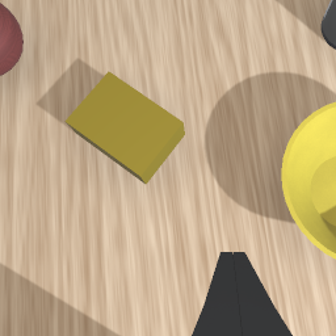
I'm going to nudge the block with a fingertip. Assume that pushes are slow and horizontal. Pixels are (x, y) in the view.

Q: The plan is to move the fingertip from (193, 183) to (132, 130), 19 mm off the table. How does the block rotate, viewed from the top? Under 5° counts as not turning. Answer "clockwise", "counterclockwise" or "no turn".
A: no turn
